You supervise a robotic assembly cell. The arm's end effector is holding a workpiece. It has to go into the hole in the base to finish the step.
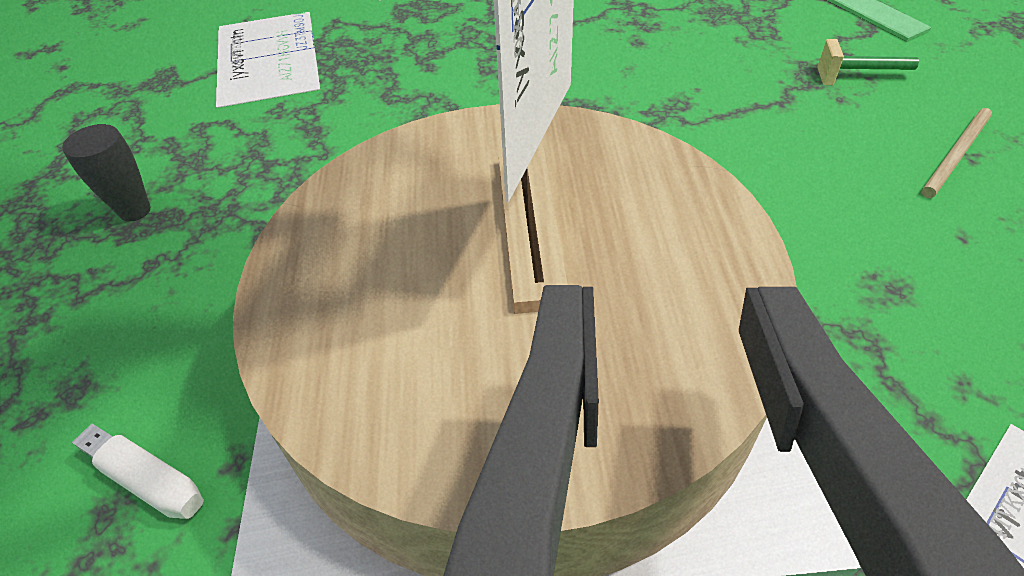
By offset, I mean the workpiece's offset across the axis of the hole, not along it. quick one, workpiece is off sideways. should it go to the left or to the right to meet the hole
to the left
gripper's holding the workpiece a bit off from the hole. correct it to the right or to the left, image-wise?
to the left
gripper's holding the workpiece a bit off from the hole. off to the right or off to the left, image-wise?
to the right
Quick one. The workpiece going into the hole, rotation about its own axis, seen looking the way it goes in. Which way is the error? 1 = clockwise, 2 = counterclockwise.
1
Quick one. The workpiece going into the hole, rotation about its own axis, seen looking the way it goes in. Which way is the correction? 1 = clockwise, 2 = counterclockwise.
2
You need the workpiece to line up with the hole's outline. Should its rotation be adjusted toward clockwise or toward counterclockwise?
It should be adjusted toward counterclockwise.
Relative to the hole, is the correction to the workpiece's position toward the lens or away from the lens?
Away from the lens
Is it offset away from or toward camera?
Toward
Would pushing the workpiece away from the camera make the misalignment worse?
No
